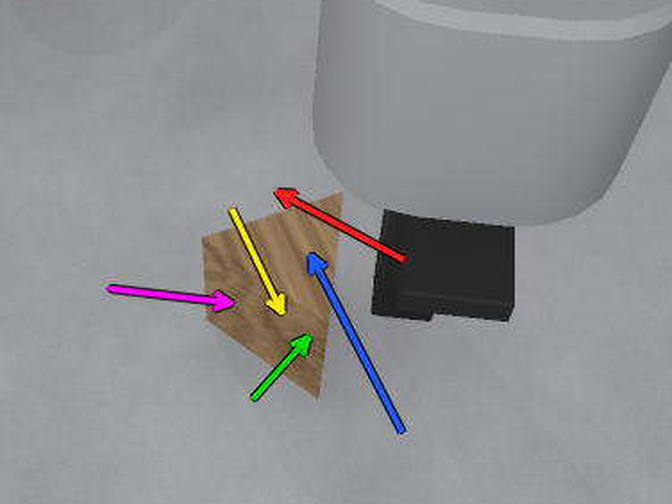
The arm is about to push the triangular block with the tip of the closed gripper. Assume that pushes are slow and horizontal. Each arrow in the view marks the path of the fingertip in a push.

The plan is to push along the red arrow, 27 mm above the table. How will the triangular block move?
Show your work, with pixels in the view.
The push goes from (402, 259) to (278, 192).
In the view, it goes mostly left.
The center of mass is at (288, 292). Projected to the push's height, it's at (289, 277).
The push's line passes above the center of mass.
Pushing left, above the center of mass, turns it counterclockwise.
Answer: It slides, and turns counterclockwise by about 50° (seen from above).
